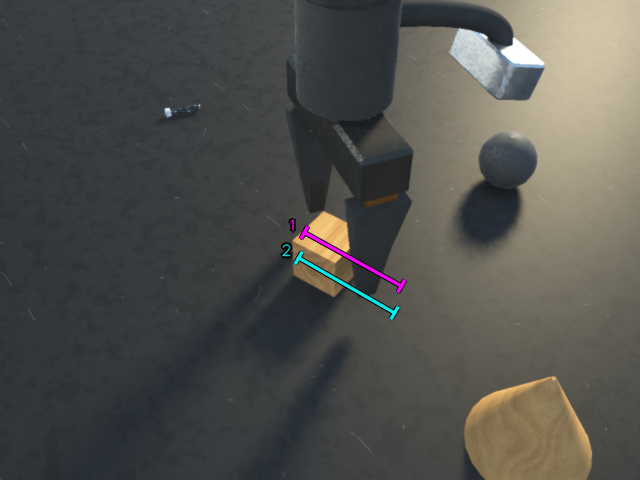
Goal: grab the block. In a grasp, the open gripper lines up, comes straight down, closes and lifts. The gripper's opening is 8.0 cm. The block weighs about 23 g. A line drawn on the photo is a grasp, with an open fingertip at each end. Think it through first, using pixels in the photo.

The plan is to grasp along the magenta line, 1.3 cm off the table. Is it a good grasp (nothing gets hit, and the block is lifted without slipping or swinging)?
Open fingertips: (304, 232) and (401, 286)
Way in: clear.
The fingers overlap it by 2.0 cm from their tips.
Width at the pads: 3.4 cm
Once gripped, the pads press on it about 5° from head-on.
Weight: about 23 g
Center of mass: (328, 253), 0.9 cm horizontally from the middle of where it's gripped
The pads can hold that.
Answer: Yes.
